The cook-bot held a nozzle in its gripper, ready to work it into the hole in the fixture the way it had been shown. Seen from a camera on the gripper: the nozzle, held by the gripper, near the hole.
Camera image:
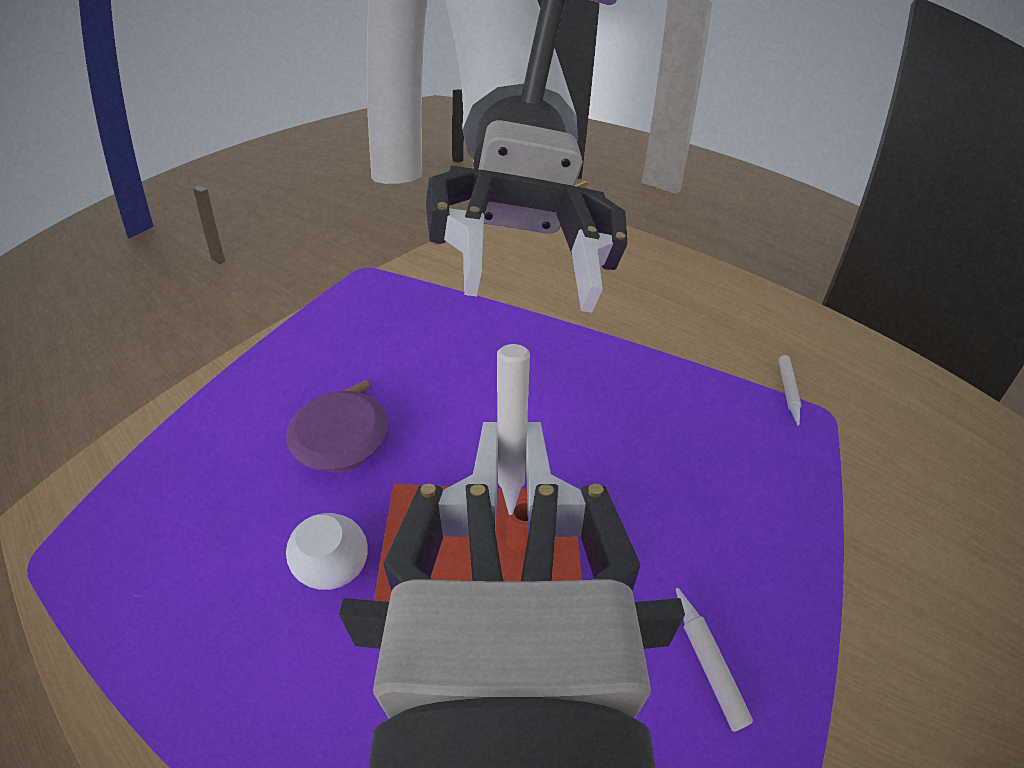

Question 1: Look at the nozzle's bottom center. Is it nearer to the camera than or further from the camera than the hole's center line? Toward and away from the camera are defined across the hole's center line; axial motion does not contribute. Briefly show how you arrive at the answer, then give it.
Bottom at (510, 513), hole at (524, 512)
Gap along the axis ≈ 3.6 mm
Pushed straight in, it lands at (510, 518)
Its miss has a component of 7.4 px nearer to the camera
Scale that way ≈ 1.93 px/mm
Offset = 7.4 / 1.93 = 3.8 mm
So: Nearer
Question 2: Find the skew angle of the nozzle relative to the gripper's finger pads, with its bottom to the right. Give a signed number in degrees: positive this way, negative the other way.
-1
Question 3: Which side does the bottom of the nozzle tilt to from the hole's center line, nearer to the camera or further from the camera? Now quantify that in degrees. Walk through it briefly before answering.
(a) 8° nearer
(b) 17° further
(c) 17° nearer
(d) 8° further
If it were straight, the nozzle would be seen about 33° from end-on
It's seen about 41° from end-on
Its upper end leans 41 - 33 = 8° further from the camera, so its bottom points nearer to the camera
So: a
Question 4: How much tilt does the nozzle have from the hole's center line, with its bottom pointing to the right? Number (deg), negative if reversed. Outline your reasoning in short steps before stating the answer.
Bottom at (510, 513)
50 mm back along its center line: (512, 421)
If it were straight, that would be at (517, 434)
The difference has a component of 6.4 px to the left
At about 2.86 px/mm, that's 6.4 / 2.86 = 2.2 mm
Its upper end leans asin(2.2 / 50) = 3° that way, so its bottom points to the right
So: 3
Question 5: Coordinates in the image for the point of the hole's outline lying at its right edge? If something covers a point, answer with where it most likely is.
(535, 513)
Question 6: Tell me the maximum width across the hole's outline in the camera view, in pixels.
22
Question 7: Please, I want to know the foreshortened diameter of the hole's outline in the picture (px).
18
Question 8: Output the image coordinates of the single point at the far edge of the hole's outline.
(525, 503)
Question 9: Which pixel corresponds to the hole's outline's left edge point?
(513, 511)
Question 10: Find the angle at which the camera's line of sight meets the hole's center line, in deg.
33
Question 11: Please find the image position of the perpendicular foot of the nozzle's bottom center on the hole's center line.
(525, 507)
